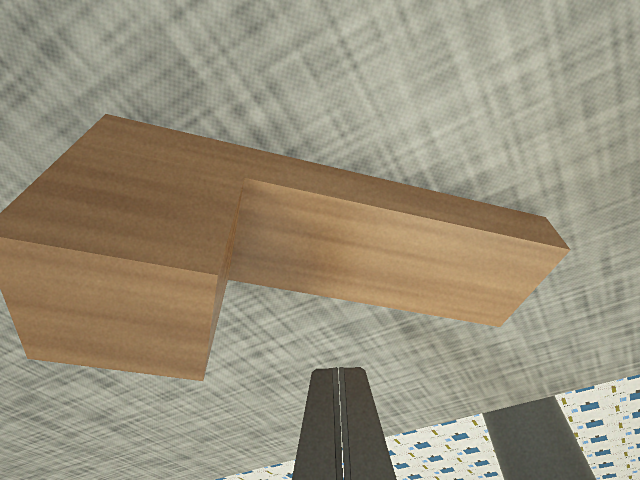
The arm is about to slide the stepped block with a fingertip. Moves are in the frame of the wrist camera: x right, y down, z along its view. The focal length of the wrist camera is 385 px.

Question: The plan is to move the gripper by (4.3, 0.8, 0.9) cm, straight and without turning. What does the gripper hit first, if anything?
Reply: Nothing
